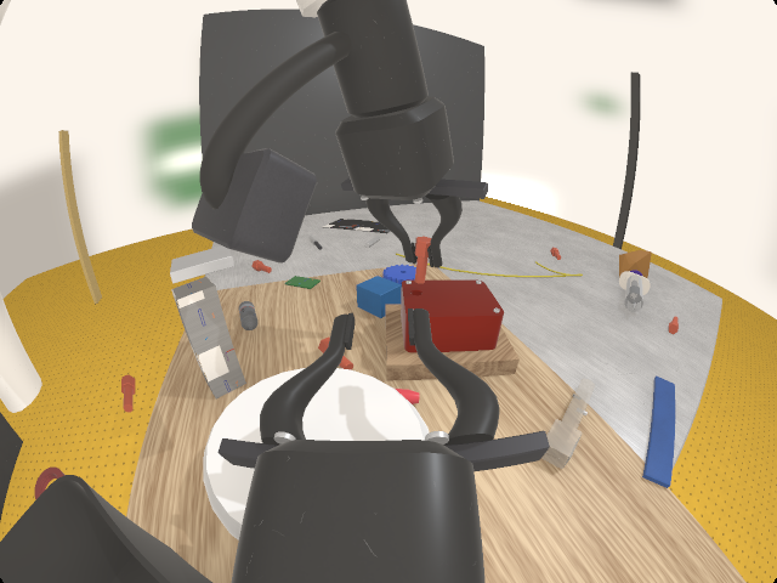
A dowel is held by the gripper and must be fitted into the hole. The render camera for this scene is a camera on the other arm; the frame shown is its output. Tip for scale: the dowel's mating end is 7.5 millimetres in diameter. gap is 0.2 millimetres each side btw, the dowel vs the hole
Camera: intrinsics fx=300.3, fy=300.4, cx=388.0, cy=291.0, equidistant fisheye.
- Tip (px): (419, 281)
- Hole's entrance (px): (416, 292)
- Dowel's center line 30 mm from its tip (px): (424, 243)
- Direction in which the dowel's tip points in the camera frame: [-0.07, 0.87, 0.49]
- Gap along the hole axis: 6.1 mm
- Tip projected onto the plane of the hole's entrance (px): (419, 289)
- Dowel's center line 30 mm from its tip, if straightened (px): (421, 242)
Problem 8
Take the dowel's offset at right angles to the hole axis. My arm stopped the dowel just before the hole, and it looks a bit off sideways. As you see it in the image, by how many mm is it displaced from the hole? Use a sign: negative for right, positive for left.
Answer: -1.8 mm
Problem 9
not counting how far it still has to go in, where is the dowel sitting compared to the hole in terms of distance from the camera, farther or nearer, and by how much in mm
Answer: farther, 5.9 mm
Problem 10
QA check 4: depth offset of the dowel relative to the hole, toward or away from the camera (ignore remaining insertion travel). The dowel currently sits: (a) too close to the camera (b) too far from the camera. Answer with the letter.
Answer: b
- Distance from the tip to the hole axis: 6.2 mm
